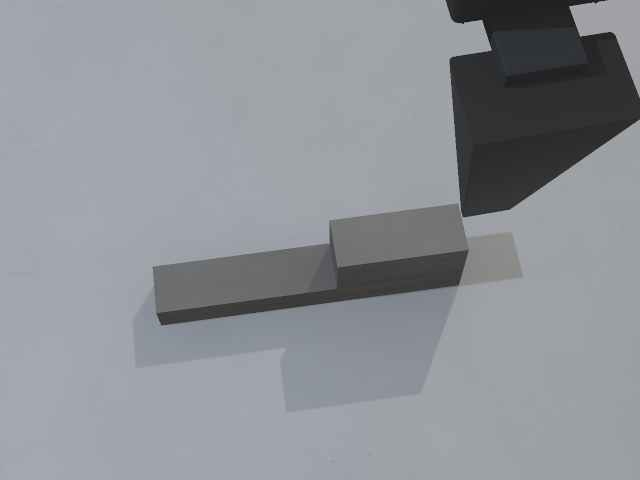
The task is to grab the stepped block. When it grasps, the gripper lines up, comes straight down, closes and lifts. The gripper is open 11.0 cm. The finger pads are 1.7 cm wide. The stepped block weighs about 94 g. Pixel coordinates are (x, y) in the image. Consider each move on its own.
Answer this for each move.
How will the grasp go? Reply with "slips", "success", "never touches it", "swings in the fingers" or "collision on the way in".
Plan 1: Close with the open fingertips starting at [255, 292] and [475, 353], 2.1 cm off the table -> never touches it
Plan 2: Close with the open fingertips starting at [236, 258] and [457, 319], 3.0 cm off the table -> slips
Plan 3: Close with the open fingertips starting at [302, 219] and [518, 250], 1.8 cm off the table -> success
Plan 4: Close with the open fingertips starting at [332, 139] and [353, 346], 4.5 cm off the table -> never touches it
